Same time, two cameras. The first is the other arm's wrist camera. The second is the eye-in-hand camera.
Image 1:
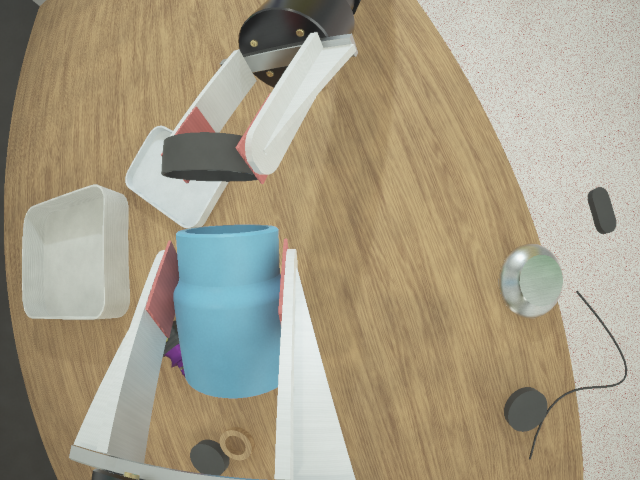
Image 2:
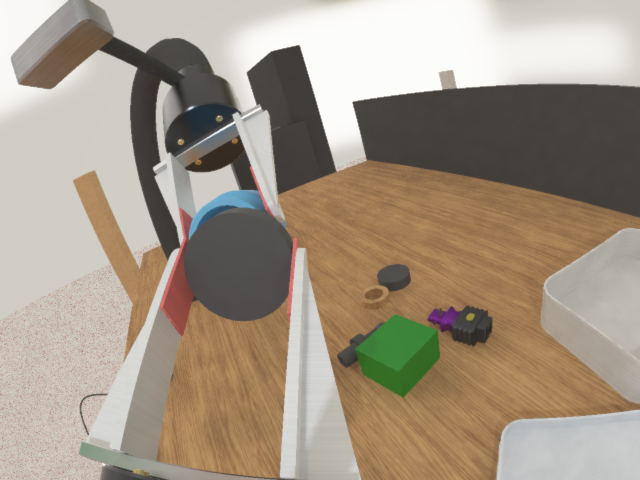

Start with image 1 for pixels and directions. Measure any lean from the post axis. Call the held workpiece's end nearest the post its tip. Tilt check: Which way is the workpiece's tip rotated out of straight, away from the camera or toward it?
The tip is rotated 3° toward the camera.
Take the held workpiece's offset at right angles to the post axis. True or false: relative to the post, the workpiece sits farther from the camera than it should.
True
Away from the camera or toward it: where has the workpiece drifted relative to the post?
Away from it
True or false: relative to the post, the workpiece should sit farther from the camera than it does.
False
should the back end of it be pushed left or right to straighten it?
left
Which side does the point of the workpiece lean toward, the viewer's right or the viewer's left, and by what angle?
The viewer's left, 4°
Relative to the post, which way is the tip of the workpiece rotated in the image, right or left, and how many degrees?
Left, 4 degrees
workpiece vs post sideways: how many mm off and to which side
6 mm, left
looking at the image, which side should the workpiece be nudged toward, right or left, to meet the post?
right
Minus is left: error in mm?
-6 mm
